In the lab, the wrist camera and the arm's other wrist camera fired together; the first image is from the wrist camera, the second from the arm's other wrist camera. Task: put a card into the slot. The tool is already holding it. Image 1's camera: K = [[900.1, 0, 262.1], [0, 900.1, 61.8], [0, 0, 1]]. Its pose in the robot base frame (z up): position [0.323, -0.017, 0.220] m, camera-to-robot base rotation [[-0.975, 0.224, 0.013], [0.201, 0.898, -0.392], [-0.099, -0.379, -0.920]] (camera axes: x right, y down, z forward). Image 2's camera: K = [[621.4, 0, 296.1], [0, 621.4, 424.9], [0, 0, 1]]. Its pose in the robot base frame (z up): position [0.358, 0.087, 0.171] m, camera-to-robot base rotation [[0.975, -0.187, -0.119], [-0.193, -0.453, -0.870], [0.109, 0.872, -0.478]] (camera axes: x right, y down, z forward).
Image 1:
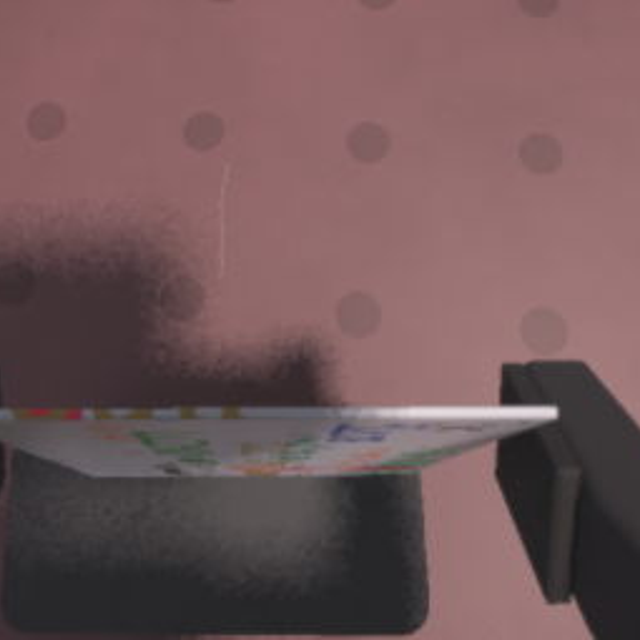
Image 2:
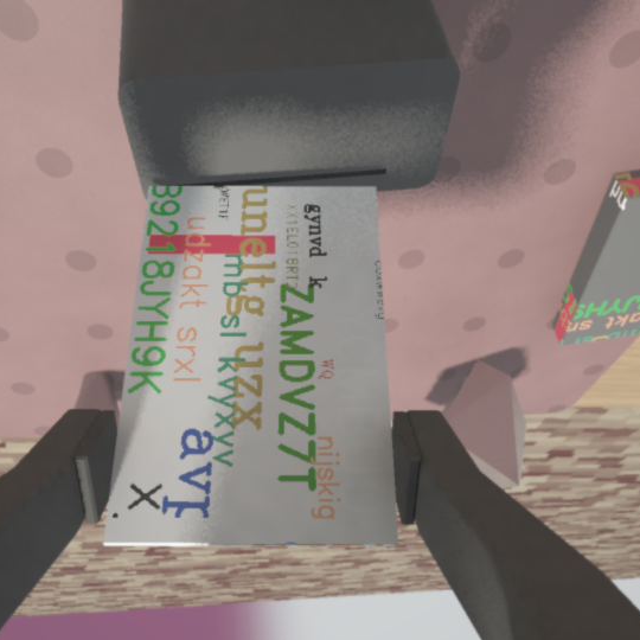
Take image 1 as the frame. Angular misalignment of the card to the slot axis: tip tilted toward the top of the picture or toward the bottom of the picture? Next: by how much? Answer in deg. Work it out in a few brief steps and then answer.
Tip at (251, 472)
50 mm back along its center line: (251, 448)
If it were straight, that would be at (205, 489)
The difference has a component of 41.5 px toward the top of the picture
At about 8.97 px/mm, that's 41.5 / 8.97 = 4.6 mm
Its back end leans asin(4.6 / 50) = 5° that way, so its tip points toward the bottom of the picture
=> down, 5°
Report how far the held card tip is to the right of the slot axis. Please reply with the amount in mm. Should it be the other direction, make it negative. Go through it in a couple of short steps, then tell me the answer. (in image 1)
Tip at (251, 472), slot at (233, 454)
Gap along the axis ≈ 5.4 mm
Pushed straight in, it lands at (254, 471)
Its miss has a component of 21.6 px to the right
Scale that way ≈ 5.56 px/mm
Offset = 21.6 / 5.56 = 3.9 mm
=> 3.9
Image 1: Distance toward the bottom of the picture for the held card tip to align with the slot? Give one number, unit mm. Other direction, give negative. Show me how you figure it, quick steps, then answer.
Tip at (251, 472), slot at (233, 454)
Gap along the axis ≈ 5.4 mm
Pushed straight in, it lands at (254, 471)
Its miss has a component of 16.7 px toward the bottom of the picture
Scale that way ≈ 6.12 px/mm
Offset = 16.7 / 6.12 = 2.7 mm
=> -2.7
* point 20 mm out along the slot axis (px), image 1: (216, 457)
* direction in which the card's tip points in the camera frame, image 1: [-0.01, 0.46, 0.89]
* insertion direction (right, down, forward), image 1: [0.10, 0.38, 0.92]
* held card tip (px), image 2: (262, 187)
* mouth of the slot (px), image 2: (276, 179)
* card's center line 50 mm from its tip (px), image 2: (256, 372)
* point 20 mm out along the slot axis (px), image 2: (285, 238)
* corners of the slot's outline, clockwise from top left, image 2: (168, 185), (383, 169), (382, 174), (169, 190)
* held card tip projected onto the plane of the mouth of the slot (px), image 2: (260, 171)
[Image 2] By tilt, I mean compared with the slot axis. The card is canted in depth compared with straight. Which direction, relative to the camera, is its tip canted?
Toward the camera
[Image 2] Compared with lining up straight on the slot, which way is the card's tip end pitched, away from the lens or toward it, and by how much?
Toward the lens, 5°
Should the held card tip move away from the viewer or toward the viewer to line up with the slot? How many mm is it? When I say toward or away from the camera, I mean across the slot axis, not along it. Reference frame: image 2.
away, 3.0 mm
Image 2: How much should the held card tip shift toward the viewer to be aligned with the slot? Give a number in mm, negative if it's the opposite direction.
-3.0
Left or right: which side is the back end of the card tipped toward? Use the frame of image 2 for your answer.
Left
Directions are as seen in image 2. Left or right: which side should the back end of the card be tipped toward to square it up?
Right
